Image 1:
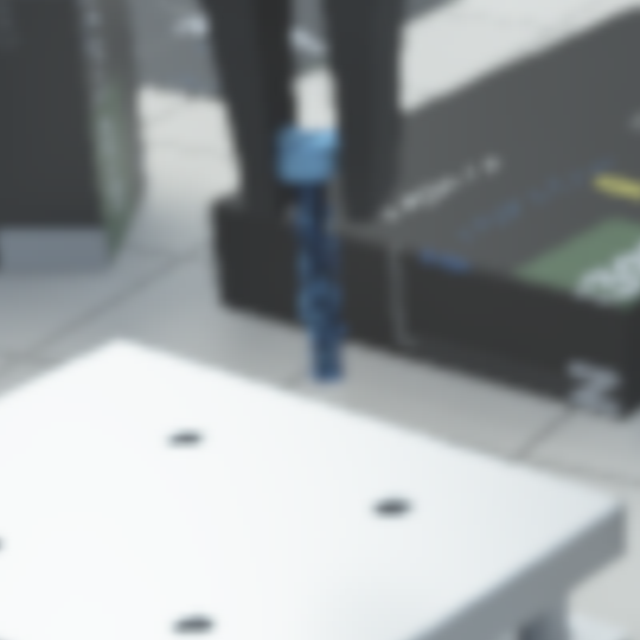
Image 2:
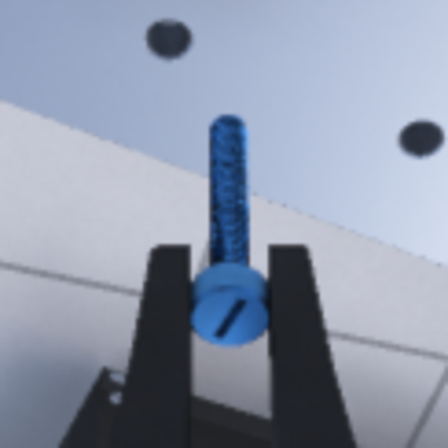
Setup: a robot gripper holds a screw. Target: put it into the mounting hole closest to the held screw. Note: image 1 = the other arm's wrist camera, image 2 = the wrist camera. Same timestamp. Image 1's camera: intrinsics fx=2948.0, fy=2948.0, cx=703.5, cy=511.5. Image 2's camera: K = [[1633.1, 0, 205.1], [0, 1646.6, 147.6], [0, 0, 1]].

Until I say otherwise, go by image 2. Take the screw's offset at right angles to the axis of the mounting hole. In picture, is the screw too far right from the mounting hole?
Yes

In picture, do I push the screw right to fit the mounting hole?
No

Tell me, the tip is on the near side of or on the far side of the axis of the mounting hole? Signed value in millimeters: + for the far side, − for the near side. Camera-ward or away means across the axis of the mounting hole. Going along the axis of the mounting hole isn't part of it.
1
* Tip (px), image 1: [328, 378]
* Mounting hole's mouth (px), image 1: [392, 507]
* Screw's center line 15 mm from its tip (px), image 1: [314, 211]
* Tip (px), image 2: [228, 128]
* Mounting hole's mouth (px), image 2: [167, 39]
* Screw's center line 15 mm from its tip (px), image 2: [229, 256]
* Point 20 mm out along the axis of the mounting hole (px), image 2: [162, 191]
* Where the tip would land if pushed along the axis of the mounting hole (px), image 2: [227, 45]
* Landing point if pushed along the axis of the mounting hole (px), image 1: [338, 500]

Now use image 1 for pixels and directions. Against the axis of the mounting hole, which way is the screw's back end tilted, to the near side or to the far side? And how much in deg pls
0 degrees

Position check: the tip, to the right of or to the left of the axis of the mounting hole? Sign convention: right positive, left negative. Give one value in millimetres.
-5

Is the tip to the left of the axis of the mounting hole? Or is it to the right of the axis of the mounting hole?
Left

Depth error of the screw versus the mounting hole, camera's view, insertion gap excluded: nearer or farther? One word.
farther

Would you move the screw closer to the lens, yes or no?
Yes
